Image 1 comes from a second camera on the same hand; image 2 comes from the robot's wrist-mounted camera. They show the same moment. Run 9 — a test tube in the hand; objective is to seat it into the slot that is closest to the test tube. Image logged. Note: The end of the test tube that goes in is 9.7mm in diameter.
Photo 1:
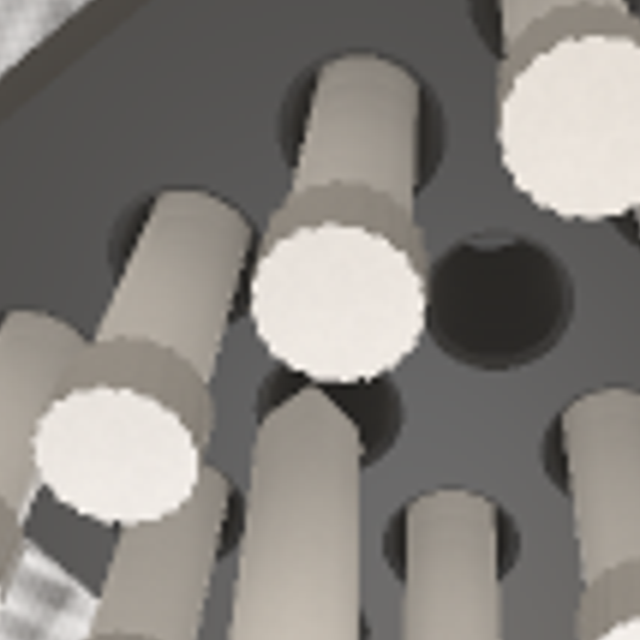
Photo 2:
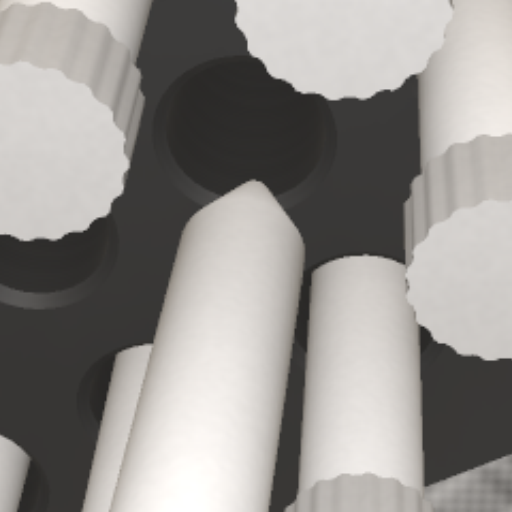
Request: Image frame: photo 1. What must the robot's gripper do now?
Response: Tilt the test tube's back end 2° left, pivoting on its tip. Shift the test tube 1.9 mm right and 3.1 mm away from the camera. Then slide it straight in.
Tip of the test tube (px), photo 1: (312, 397)
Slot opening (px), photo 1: (329, 412)
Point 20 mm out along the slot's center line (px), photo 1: (314, 528)
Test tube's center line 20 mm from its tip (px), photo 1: (303, 515)
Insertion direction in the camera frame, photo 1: [-0.02, -0.57, 0.82]
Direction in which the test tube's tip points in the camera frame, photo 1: [-0.06, -0.57, 0.82]
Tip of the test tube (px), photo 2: (254, 193)
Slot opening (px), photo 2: (244, 138)
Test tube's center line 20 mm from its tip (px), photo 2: (224, 339)
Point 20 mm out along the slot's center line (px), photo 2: (225, 278)
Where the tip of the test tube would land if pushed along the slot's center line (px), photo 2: (256, 176)
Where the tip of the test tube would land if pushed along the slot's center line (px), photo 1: (314, 383)
